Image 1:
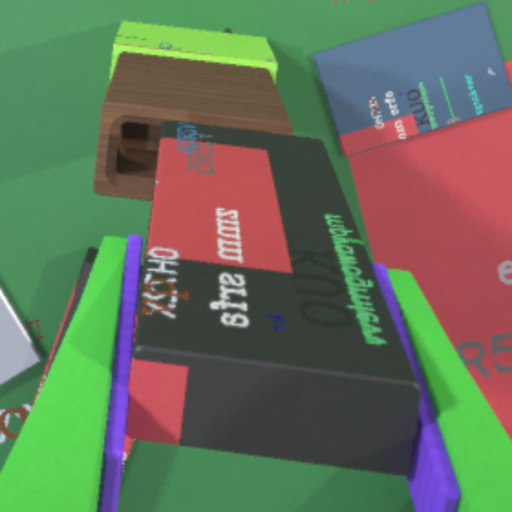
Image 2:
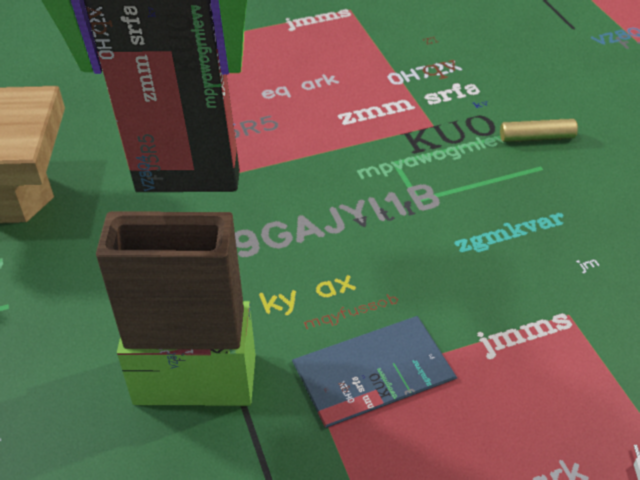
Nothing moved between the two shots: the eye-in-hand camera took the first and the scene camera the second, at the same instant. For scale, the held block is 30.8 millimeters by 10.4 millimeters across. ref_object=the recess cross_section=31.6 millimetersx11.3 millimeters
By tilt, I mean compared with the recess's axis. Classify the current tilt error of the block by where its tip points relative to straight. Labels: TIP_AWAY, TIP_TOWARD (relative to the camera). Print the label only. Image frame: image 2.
TIP_AWAY
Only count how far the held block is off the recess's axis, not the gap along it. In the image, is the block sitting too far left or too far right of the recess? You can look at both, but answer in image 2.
Right
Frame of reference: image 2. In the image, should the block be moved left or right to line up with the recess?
Left
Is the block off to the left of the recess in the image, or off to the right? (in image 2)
It's off to the right.
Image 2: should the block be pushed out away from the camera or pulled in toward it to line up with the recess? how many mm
pulled in toward the camera, 5 mm
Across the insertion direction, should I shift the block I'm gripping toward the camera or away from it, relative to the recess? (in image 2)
I should shift it toward the camera.
